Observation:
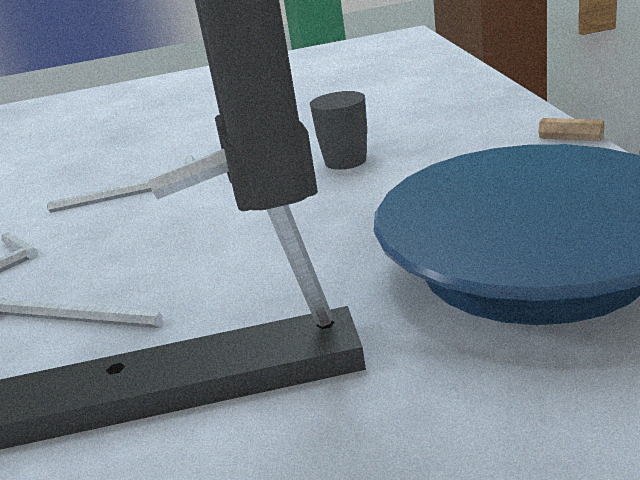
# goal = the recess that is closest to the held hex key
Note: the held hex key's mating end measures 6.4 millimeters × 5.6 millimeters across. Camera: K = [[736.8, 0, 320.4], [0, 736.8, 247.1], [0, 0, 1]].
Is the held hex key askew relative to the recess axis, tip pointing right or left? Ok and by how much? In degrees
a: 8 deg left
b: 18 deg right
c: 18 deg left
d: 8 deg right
d
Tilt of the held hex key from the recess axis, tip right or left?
right
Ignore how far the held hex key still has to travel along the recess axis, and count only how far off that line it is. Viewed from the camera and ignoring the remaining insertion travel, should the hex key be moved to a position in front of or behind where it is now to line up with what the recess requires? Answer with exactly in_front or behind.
behind
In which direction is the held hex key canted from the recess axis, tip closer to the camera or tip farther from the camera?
farther
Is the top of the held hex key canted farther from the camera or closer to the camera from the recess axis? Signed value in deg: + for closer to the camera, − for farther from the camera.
20
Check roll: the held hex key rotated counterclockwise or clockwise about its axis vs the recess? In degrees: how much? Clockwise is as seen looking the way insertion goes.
counterclockwise, 4 deg
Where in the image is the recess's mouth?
(325, 323)
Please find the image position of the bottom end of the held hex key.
(324, 319)
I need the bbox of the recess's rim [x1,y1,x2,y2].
[316, 318, 334, 329]
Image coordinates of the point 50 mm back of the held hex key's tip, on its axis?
(284, 225)
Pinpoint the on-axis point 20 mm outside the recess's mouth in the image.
(316, 274)
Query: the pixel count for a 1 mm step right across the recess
2.9
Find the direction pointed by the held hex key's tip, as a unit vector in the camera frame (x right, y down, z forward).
[0.23, 0.63, 0.74]
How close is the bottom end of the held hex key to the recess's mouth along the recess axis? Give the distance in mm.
2.7 mm
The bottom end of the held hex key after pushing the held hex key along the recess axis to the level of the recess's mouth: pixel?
(325, 326)
